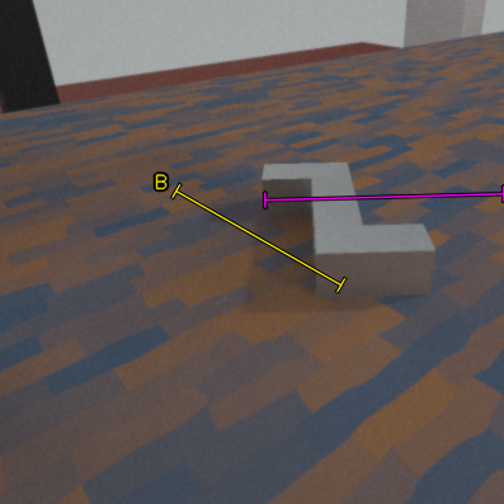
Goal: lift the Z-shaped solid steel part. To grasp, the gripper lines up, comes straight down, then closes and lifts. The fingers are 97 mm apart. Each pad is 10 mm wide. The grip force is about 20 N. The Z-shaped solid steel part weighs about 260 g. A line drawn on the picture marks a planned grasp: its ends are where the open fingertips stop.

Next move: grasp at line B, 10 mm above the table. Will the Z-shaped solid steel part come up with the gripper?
No
